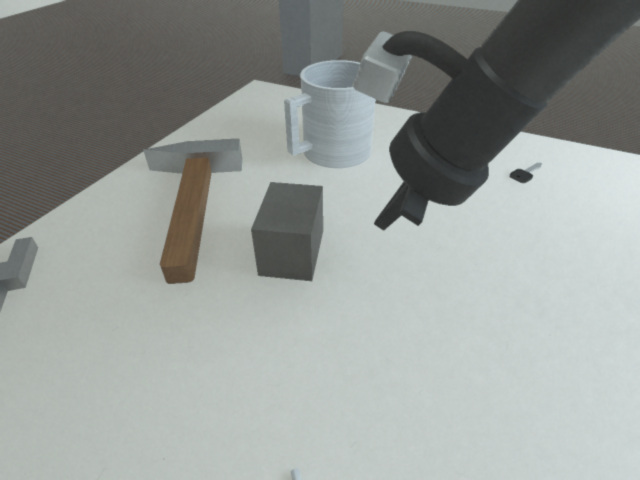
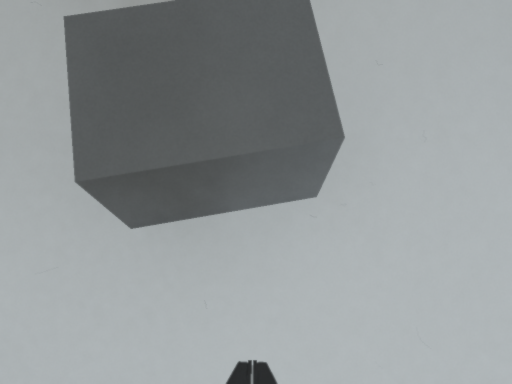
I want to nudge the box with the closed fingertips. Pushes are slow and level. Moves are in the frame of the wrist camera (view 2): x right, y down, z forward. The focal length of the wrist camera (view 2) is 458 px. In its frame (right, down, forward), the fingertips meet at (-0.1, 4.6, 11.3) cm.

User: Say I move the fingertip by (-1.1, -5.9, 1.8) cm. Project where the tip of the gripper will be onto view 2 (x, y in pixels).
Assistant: (213, 146)

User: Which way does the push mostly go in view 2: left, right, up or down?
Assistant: up

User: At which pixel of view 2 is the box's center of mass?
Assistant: (208, 119)

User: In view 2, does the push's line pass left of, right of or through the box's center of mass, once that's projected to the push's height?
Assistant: Through it

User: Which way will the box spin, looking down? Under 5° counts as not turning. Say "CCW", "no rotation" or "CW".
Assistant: no rotation

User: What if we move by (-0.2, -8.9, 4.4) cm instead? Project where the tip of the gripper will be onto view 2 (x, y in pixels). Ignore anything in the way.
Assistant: (246, 70)
